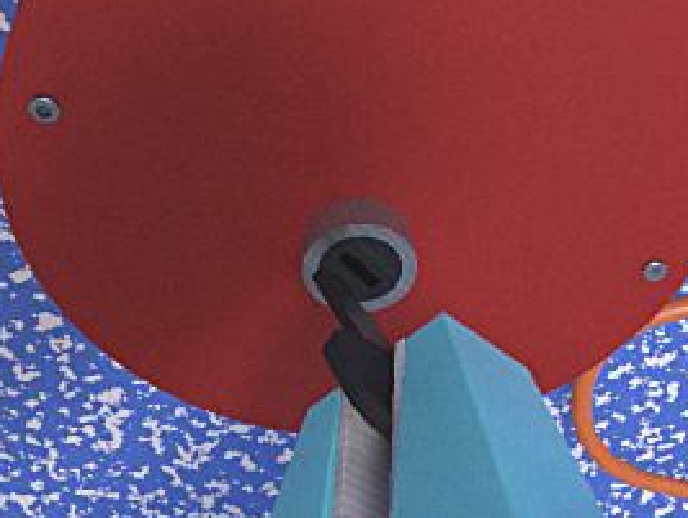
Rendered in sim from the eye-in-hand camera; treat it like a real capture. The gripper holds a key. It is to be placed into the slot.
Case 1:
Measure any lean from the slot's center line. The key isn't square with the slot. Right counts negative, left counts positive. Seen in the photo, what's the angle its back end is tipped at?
-15.9°

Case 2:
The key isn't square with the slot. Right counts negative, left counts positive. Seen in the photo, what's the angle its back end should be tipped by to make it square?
15.9°
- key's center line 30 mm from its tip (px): [388, 367]
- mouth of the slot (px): [360, 269]
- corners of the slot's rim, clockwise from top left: [336, 257], [348, 249], [382, 281], [371, 288]

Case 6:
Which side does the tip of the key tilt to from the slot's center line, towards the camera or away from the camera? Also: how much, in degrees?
away, 11.2°
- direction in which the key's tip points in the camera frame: [-0.35, -0.56, 0.76]
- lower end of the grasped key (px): [329, 275]
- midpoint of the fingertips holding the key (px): [415, 385]
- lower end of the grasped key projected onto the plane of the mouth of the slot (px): [328, 261]

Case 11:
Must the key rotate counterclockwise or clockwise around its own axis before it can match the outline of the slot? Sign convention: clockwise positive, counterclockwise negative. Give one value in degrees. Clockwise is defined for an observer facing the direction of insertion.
9.8
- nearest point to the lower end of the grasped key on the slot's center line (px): [361, 283]

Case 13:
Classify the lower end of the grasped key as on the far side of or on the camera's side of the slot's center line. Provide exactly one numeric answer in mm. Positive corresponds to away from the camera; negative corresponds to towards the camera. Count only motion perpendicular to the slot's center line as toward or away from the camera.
-2.2

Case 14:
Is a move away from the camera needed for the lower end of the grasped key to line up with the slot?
yes
